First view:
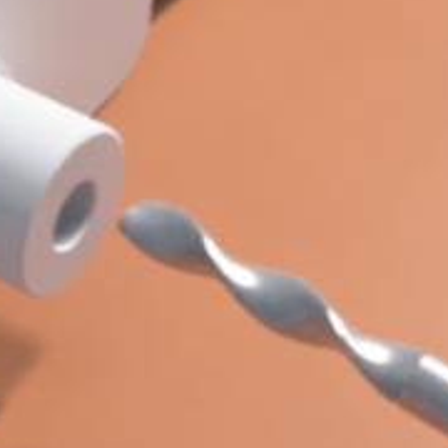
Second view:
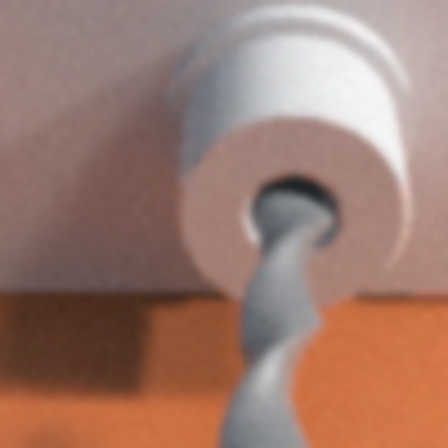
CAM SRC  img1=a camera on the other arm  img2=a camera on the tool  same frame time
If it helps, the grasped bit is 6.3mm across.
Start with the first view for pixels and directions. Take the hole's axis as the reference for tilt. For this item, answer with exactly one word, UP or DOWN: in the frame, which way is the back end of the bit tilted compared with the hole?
DOWN

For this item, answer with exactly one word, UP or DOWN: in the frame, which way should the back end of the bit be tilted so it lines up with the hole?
UP

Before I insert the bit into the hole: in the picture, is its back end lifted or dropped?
Dropped

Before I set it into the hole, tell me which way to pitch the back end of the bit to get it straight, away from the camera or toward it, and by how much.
Away from the camera by 3°

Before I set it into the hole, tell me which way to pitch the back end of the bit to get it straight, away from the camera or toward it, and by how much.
Away from the camera by 3°

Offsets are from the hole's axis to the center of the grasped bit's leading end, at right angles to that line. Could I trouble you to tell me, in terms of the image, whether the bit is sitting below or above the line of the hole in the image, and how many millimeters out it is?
Above, 2.9 mm

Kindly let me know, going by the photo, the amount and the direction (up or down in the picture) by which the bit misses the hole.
Up, 2.9 mm

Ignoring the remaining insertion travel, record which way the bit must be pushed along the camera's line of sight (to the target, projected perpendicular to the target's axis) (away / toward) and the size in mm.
Away, 4.2 mm
